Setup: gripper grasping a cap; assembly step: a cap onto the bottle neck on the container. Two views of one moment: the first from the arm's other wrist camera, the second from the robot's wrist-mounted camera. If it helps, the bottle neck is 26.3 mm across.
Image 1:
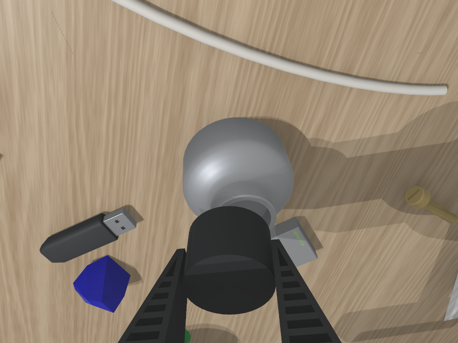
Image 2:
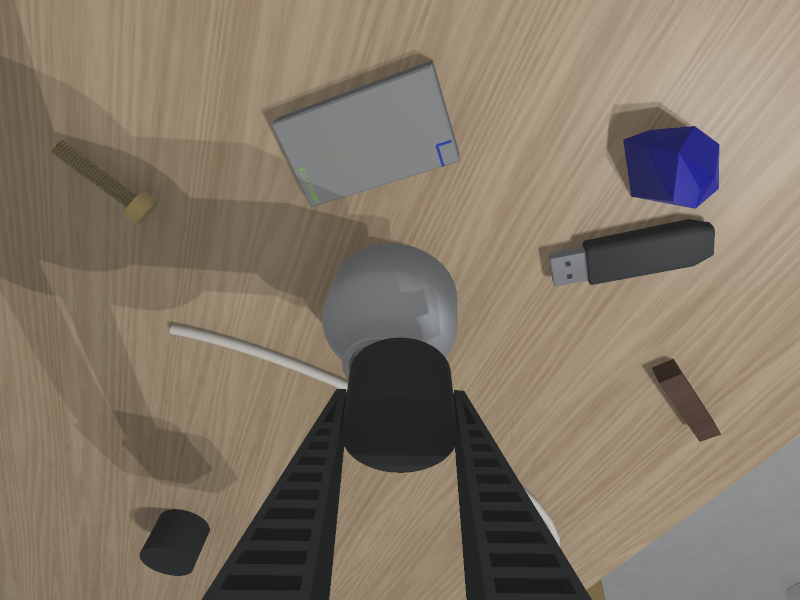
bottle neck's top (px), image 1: [244, 220]
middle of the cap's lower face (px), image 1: [229, 236]
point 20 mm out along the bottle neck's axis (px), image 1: [250, 258]
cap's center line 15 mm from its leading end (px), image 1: [229, 265]
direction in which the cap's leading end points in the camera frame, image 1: [0.01, -0.58, 0.81]
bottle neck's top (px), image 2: [381, 369]
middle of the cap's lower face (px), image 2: [400, 375]
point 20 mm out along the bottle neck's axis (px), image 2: [372, 415]
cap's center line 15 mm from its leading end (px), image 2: [399, 412]
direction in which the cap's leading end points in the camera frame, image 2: [0.01, -0.58, 0.81]
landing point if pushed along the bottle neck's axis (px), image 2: [401, 365]
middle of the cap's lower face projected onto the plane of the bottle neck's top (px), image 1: [228, 227]
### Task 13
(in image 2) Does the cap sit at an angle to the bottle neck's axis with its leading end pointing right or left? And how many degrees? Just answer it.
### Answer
left, 5°
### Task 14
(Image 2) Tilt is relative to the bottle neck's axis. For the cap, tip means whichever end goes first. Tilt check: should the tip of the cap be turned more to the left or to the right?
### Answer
right
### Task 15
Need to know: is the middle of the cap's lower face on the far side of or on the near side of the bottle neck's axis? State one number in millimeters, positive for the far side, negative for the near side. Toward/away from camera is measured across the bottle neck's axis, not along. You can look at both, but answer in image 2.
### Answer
-3.2
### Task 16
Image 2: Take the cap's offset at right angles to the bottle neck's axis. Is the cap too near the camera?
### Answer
Yes
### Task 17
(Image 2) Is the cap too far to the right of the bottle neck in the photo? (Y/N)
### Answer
Y
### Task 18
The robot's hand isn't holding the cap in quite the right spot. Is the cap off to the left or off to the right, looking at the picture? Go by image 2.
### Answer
It's off to the right.
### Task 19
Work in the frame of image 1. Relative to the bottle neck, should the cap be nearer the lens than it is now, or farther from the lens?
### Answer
Nearer
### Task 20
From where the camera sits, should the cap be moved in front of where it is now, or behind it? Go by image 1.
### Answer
in front
